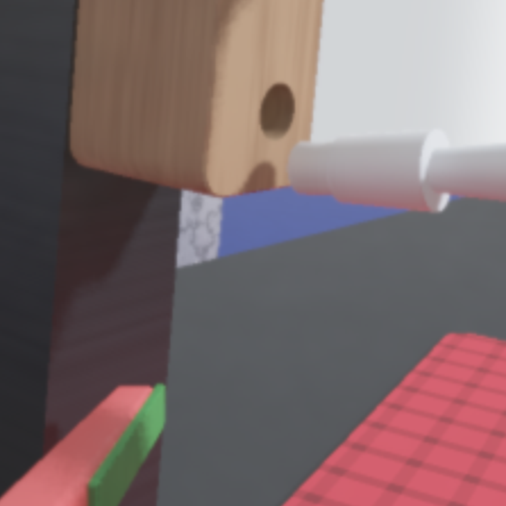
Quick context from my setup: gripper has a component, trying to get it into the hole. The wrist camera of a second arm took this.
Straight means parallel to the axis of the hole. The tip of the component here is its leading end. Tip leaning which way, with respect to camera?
Toward the camera.
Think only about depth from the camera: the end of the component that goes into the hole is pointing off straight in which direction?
Toward the camera
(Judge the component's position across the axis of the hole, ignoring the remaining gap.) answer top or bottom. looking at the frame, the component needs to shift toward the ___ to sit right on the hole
top
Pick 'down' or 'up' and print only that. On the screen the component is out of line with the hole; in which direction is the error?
down
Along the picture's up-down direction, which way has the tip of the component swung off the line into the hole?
Downward
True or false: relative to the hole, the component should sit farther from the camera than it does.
False
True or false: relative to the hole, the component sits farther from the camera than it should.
True
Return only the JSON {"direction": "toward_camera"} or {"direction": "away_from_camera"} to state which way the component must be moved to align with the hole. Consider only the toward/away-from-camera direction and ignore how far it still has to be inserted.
{"direction": "toward_camera"}
